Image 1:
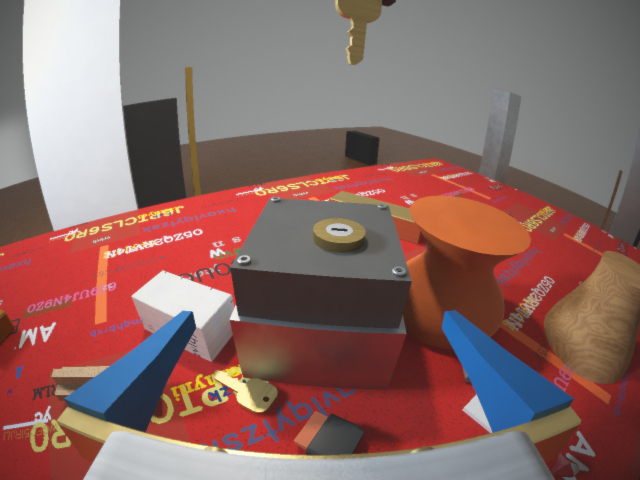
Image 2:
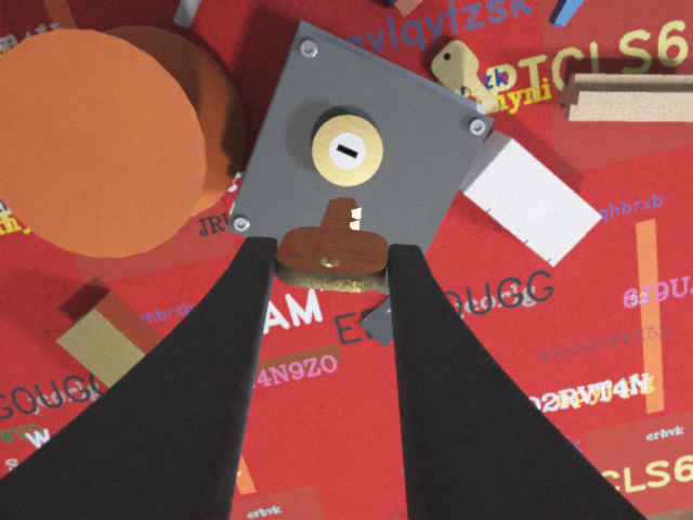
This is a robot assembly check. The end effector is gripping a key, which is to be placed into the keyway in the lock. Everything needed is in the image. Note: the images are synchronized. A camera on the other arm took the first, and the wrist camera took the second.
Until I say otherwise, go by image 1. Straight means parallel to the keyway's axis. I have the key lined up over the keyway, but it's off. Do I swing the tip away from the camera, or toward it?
Away from the camera.
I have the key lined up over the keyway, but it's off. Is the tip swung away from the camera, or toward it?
Toward the camera.
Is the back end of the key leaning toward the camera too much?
No
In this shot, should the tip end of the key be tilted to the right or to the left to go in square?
It should be tilted to the right.
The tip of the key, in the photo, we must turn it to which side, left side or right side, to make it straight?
right
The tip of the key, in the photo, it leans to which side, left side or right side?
left
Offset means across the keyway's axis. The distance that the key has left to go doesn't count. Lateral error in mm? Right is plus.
1.0 mm
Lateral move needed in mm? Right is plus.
-1.0 mm
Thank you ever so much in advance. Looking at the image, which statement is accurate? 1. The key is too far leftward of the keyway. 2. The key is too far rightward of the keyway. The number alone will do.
2
